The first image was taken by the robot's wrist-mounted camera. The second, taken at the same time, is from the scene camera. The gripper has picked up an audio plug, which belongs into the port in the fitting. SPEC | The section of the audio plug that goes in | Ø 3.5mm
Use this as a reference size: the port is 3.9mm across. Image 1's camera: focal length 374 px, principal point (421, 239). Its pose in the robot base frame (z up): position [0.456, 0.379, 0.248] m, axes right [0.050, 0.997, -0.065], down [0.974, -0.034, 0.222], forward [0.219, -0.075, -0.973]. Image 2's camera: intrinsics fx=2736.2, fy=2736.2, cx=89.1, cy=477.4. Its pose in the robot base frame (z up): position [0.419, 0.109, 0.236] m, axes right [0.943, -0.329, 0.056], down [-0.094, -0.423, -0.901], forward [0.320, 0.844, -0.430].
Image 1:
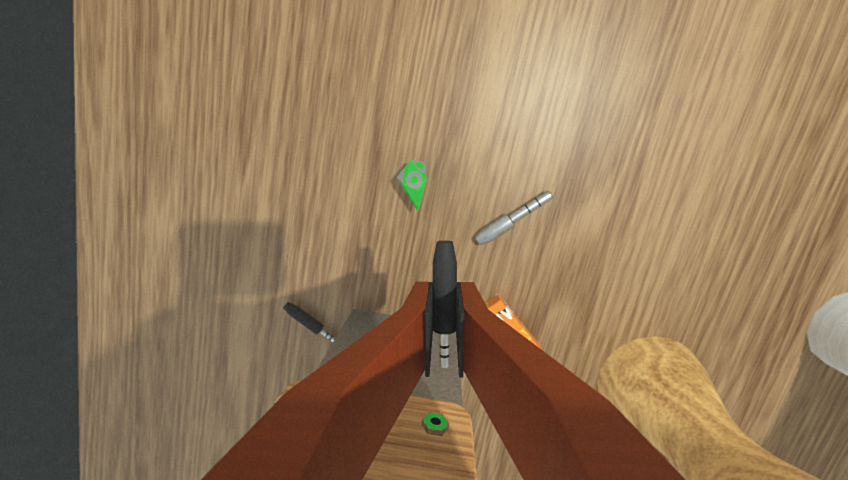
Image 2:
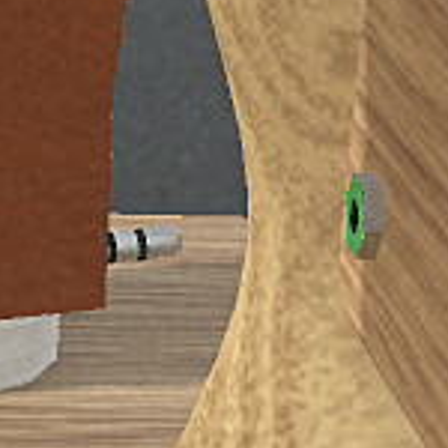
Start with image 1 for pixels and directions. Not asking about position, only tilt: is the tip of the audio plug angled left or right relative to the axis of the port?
Right

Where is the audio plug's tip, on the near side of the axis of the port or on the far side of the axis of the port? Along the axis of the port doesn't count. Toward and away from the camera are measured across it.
Far side

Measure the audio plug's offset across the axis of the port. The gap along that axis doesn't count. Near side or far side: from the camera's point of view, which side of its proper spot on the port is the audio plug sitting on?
Far side

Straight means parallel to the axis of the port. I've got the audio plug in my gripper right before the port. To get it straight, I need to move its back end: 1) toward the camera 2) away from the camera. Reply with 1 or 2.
1
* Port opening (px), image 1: (435, 421)
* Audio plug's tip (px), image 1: (444, 366)
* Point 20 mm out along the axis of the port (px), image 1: (444, 371)
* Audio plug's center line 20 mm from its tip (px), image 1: (444, 313)
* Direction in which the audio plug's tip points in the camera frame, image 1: [0.01, 0.98, 0.18]
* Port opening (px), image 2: (354, 216)
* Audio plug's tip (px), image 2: (178, 241)
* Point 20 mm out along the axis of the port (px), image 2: (180, 216)
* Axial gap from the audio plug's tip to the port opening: 20.1 mm
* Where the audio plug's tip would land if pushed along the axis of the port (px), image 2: (351, 241)
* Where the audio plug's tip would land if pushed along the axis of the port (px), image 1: (435, 415)
